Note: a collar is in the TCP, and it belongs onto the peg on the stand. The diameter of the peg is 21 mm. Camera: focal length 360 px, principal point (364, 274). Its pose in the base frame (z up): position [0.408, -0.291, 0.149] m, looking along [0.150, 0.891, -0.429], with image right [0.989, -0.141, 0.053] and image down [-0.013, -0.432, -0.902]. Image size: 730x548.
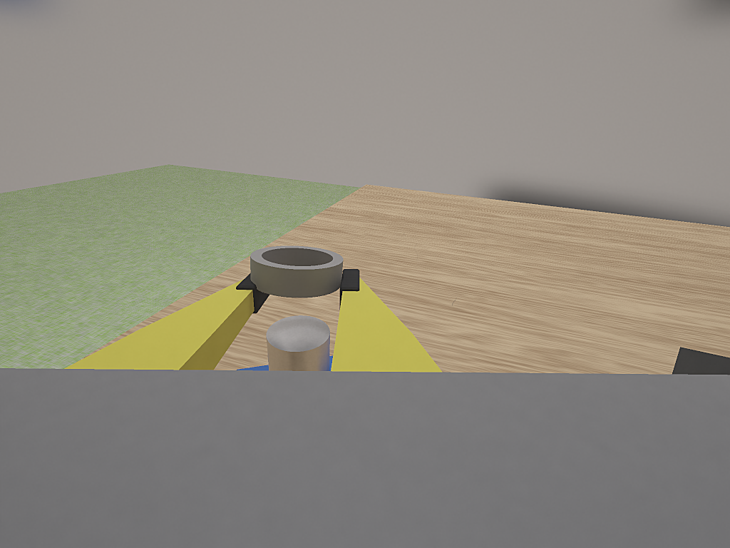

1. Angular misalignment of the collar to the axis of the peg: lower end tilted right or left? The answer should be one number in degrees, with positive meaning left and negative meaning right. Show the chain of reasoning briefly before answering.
Lower end at (297, 282)
10 mm back along its center line: (298, 251)
If it were straight, that would be at (296, 252)
The difference has a component of 2.1 px right
At about 3.35 px/mm, that's 2.1 / 3.35 = 0.6 mm
Its upper end leans asin(0.6 / 10) = 3° that way, so its lower end points left
Answer: 3

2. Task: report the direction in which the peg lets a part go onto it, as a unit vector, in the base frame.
[0.00, 0.00, -1.00]

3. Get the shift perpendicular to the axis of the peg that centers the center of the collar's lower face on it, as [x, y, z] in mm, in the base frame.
[0.0, -0.3, 0.0]

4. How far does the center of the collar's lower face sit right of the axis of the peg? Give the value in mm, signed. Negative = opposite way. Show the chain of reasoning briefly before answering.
Lower end at (297, 282), peg at (298, 332)
Gap along the axis ≈ 18.7 mm
Pushed straight on, it lands at (298, 331)
Its miss has a component of 0.1 px right
Scale that way ≈ 3.03 px/mm
Offset = 0.1 / 3.03 = 0.0 mm
Answer: 0.0

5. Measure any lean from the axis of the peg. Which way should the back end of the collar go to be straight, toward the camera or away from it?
Toward the camera, by 8°.
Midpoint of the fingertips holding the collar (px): (307, 280)
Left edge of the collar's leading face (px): (250, 281)
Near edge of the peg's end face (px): (299, 351)
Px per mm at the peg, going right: 3.0
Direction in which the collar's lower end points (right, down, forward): [-0.09, 0.95, 0.29]
